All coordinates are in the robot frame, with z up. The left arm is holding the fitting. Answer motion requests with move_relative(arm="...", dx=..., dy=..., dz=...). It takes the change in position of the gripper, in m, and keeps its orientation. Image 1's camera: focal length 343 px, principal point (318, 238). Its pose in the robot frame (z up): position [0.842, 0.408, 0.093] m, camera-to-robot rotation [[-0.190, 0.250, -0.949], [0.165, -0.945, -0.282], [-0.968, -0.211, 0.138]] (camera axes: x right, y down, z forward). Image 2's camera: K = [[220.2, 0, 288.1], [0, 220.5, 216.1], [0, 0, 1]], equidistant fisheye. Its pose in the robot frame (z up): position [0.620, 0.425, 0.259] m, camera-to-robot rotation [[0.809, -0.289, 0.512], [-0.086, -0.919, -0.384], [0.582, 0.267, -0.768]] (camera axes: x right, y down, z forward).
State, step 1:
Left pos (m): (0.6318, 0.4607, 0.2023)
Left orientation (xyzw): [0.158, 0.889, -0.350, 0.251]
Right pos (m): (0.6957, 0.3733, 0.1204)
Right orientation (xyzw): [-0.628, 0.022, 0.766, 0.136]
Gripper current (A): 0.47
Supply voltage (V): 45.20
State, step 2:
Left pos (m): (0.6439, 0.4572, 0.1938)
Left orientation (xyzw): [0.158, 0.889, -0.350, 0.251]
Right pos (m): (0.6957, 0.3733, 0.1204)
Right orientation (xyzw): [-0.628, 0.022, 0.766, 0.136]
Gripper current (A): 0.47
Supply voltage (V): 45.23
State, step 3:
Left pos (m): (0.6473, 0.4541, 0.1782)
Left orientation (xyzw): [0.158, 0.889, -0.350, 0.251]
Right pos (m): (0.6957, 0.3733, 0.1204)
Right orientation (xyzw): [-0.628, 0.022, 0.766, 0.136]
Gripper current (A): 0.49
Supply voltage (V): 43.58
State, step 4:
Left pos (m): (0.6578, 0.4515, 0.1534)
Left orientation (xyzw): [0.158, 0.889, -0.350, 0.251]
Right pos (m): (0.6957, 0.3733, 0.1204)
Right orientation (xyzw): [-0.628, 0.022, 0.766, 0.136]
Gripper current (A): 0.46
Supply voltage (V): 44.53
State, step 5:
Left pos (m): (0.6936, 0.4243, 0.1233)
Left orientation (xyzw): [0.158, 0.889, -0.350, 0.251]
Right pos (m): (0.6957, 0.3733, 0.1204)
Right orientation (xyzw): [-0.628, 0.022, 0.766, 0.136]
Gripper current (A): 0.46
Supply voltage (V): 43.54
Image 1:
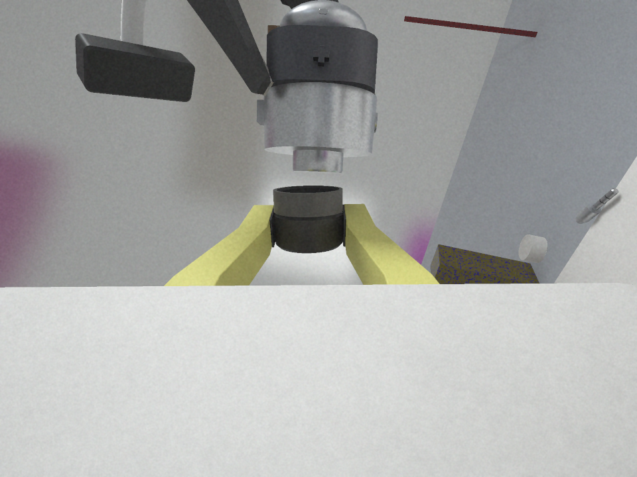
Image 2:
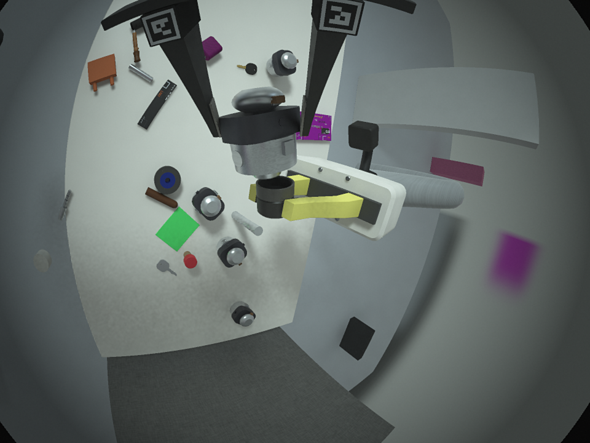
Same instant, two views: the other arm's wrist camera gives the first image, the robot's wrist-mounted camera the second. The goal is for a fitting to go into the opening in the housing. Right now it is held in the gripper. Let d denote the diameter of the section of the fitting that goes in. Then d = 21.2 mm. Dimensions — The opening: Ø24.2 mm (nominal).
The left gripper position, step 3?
(0.6473, 0.4541, 0.1782)
